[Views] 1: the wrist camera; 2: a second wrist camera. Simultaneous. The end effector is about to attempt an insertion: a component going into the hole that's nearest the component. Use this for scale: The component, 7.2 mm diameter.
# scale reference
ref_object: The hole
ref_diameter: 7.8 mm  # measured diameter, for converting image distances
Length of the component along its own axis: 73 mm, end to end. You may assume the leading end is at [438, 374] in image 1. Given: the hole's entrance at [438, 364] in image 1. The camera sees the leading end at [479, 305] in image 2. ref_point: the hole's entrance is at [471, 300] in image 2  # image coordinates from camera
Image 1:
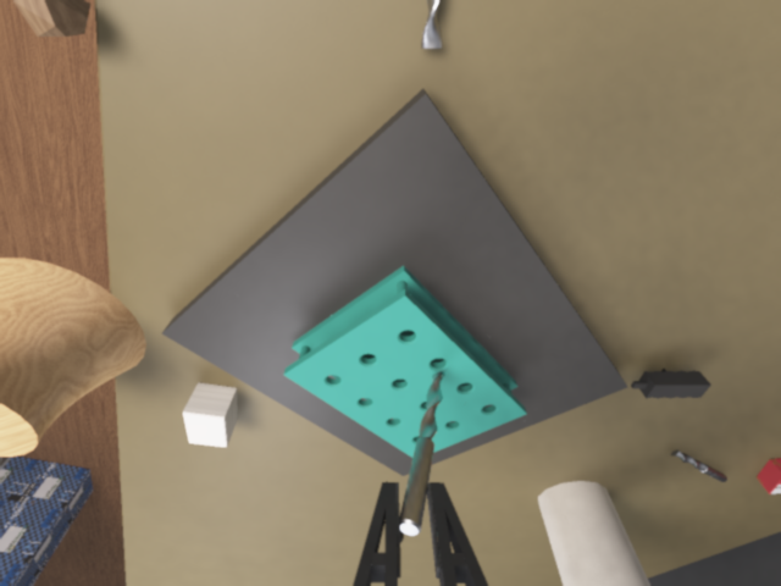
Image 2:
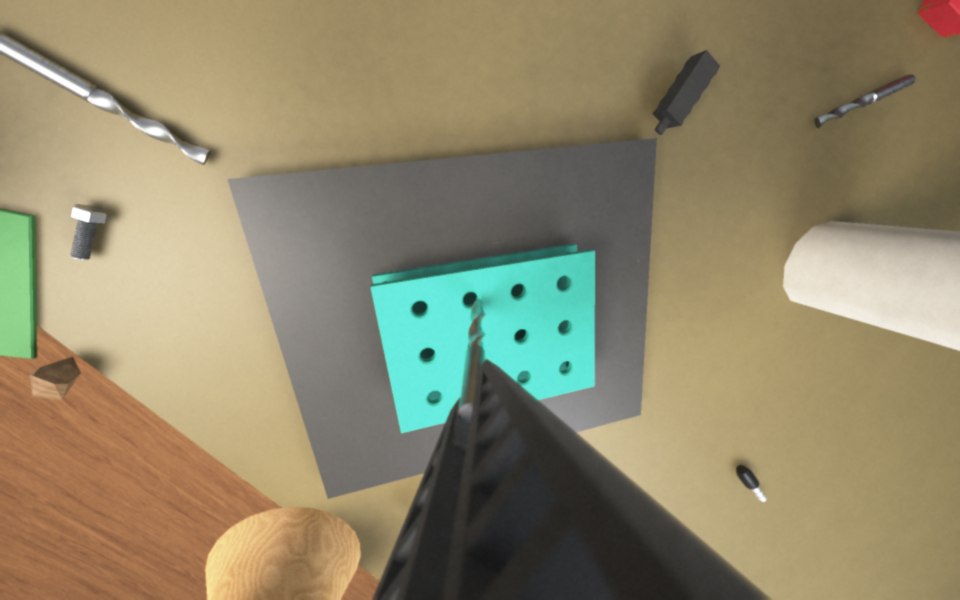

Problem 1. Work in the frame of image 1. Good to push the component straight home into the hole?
Not yet. Swing the component's back end 12° right and 12° to the far side, pivoting on its leading end. Move the component 3.5 mm to the near side. Then push it straight in.
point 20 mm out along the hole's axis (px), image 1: [443, 399]
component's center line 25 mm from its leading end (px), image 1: [431, 413]
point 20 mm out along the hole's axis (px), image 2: [481, 314]
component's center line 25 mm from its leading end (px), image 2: [477, 331]
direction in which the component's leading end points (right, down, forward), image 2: [0.03, -0.41, 0.91]
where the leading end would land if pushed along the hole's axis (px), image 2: [477, 303]
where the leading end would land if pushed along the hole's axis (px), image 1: [438, 369]
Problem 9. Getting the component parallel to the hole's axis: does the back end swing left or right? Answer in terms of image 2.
right
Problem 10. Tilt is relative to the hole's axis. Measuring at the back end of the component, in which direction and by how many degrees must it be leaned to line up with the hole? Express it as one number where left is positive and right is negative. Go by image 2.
-16°
